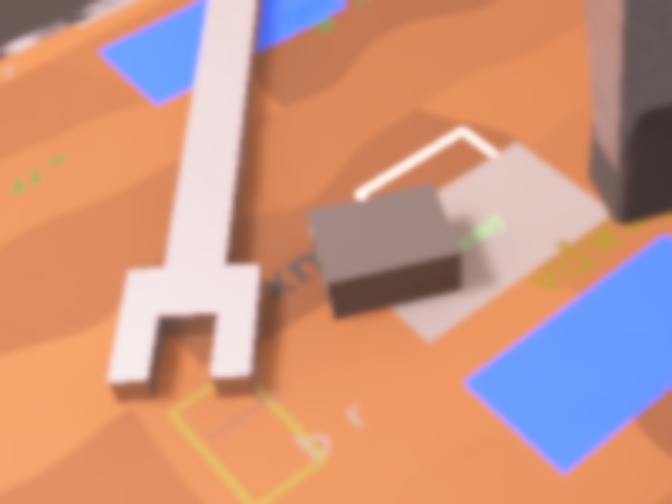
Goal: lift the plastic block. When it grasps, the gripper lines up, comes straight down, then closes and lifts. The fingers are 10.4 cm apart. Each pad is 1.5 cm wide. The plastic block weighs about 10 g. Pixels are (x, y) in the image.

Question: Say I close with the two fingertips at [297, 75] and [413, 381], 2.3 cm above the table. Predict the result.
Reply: The fingers miss it, and close on air.
